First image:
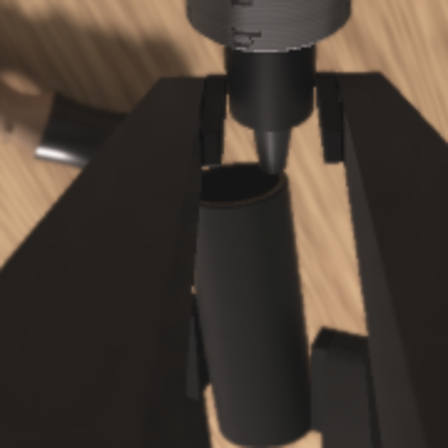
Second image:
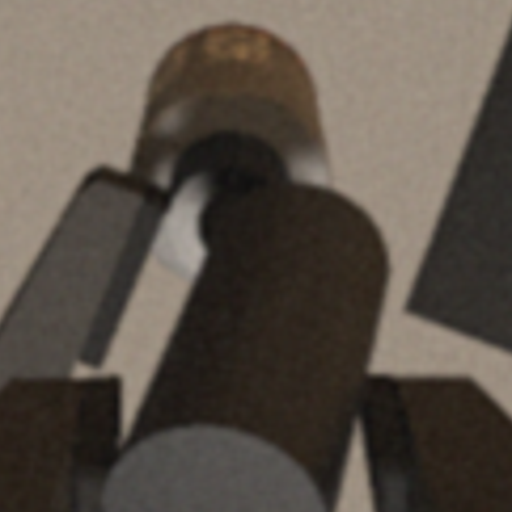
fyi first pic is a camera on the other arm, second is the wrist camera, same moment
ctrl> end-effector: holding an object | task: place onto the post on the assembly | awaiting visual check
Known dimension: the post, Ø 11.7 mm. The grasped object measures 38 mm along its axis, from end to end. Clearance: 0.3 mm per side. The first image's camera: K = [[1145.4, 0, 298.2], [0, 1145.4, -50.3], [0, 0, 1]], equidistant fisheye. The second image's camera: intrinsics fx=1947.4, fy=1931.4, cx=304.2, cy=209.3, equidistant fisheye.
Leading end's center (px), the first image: (233, 182)
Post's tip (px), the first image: (273, 165)
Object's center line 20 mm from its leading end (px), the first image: (252, 313)
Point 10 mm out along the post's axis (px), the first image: (274, 225)
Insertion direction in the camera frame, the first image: [-0.01, -0.90, -0.44]
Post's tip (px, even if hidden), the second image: (229, 251)
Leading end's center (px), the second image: (300, 263)
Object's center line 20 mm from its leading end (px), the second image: (260, 384)
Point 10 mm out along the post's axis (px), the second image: (228, 283)
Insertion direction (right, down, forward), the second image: [-0.03, -0.23, 0.97]
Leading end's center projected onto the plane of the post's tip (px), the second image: (298, 249)
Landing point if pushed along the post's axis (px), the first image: (232, 156)
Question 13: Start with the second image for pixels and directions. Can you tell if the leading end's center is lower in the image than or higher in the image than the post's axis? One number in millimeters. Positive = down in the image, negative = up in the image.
-0.1
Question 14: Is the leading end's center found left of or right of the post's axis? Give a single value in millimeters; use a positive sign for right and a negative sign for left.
5.7
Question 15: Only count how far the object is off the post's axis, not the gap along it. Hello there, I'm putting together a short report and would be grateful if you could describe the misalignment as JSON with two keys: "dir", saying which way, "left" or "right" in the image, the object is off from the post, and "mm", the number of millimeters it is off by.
{"dir": "right", "mm": 5.7}
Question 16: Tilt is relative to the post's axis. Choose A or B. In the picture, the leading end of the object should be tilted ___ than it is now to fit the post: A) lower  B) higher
A
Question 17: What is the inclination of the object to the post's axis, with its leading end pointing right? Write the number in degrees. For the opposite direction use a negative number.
10
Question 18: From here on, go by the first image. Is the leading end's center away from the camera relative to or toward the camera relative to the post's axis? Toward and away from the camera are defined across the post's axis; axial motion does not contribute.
Away
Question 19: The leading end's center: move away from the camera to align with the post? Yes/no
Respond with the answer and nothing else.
No
